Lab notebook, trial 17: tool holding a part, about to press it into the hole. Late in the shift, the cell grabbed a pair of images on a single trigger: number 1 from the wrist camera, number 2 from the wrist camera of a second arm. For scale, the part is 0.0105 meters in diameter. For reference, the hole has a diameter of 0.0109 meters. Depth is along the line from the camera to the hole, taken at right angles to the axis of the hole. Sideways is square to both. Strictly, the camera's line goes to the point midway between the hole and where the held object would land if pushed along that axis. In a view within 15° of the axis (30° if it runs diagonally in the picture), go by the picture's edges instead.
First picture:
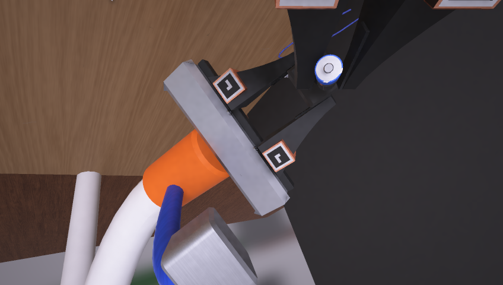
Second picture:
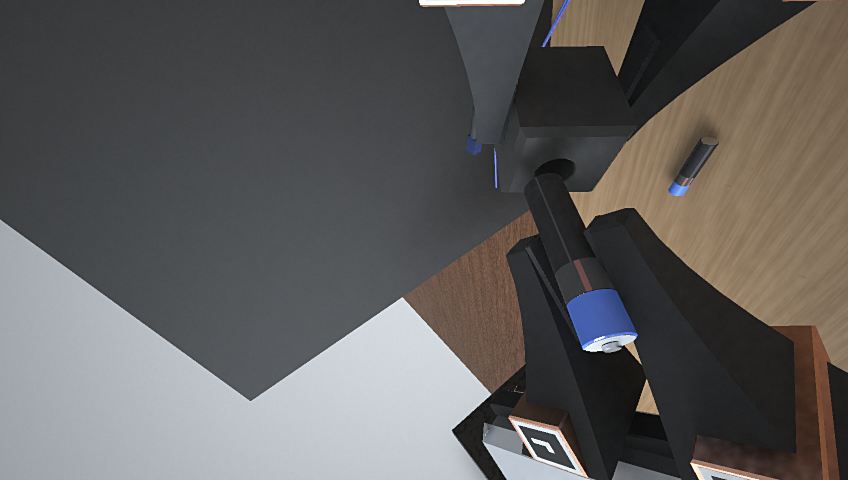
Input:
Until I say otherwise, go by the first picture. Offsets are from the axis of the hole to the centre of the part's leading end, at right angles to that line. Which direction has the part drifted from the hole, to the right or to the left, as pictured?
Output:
It has drifted to the right.
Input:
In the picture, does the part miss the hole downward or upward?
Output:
It misses downward in the picture.
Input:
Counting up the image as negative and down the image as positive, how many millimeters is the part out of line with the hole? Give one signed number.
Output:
+3.7 mm
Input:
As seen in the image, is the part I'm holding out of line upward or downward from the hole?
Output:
downward
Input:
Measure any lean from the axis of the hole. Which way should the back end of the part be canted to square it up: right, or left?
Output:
It should be canted right.
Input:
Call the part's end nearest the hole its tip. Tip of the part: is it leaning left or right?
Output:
Right.
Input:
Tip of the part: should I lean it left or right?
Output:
Left.
